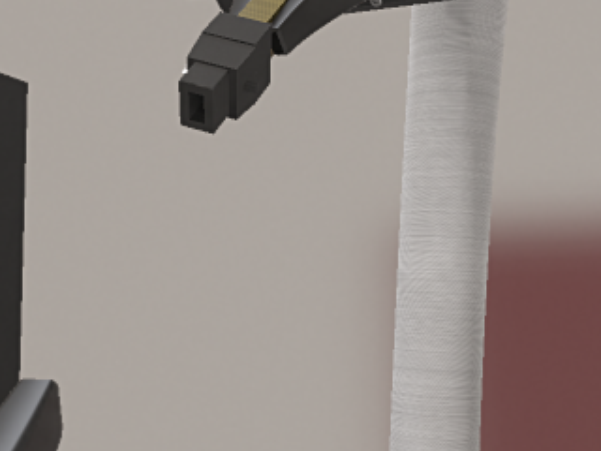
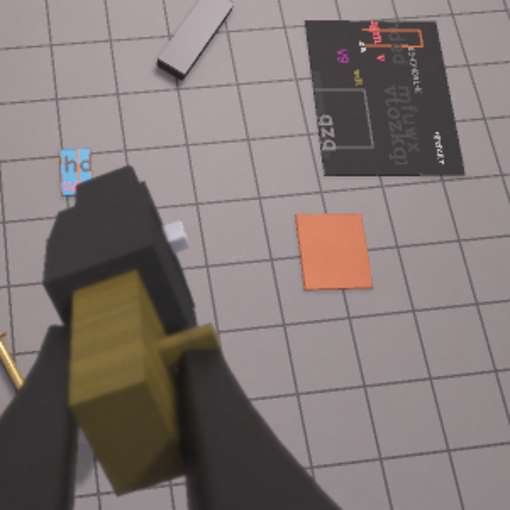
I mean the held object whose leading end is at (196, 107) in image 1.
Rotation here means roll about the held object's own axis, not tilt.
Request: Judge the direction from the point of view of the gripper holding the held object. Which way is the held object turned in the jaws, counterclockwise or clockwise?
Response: counterclockwise
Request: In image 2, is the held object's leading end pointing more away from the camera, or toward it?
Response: away
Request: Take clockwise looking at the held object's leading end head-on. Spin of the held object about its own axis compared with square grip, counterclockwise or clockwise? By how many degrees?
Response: clockwise, 22.4 degrees
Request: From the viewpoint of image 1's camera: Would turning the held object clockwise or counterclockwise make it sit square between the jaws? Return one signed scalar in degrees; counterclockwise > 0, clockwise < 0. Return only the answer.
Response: +22.4
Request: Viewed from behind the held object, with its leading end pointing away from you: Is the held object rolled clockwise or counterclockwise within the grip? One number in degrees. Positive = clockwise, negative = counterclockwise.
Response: -22.4
